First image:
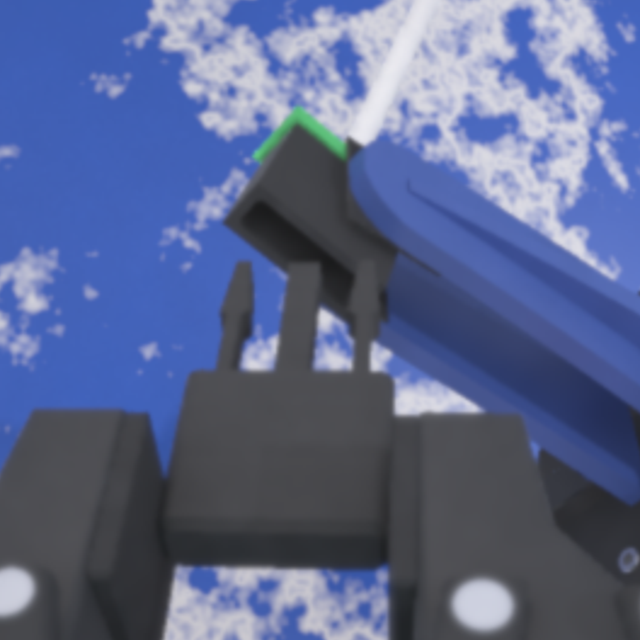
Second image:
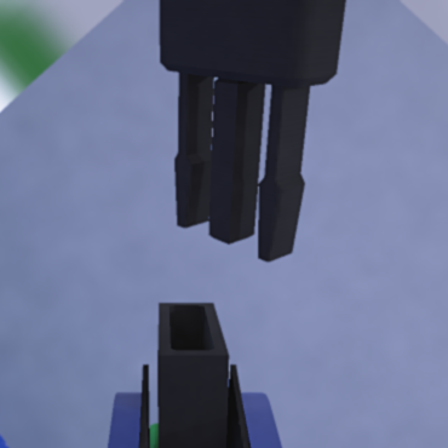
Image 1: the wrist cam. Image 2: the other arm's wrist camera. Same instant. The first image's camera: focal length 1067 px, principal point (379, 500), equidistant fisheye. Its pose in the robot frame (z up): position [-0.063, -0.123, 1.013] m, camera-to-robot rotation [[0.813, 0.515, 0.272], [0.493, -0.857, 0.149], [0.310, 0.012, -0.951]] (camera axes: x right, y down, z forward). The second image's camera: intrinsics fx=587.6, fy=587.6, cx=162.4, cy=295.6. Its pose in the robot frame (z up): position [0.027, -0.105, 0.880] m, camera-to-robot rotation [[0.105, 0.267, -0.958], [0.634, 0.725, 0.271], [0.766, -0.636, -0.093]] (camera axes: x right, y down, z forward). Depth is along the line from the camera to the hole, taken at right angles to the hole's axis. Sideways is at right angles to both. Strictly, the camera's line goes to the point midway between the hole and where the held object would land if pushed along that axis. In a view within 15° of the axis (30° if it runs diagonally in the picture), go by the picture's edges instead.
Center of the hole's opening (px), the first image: (303, 254)
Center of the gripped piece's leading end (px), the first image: (305, 275)
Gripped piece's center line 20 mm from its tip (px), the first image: (292, 386)
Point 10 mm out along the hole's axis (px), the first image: (285, 292)
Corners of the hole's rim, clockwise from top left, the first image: (259, 197), (370, 287), (345, 309), (236, 222)
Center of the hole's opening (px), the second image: (189, 325)
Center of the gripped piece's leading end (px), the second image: (231, 238)
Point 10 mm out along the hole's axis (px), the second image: (190, 255)
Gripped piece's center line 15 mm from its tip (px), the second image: (237, 123)
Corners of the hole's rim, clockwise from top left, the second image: (169, 305), (204, 305), (214, 350), (170, 350)
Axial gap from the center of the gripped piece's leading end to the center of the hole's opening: 12.3 mm
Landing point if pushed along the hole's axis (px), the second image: (228, 325)
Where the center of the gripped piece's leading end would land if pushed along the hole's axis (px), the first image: (327, 229)
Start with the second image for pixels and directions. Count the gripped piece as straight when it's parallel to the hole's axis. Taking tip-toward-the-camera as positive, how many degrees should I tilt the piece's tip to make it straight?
12 degrees
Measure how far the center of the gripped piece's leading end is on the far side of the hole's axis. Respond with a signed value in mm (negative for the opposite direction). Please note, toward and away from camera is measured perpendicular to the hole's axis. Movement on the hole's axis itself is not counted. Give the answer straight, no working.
0.5
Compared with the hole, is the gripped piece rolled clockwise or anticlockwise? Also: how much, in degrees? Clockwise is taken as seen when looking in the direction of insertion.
40° anticlockwise
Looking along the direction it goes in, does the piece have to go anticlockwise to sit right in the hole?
No
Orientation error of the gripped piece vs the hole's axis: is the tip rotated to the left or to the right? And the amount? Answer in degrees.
1° left
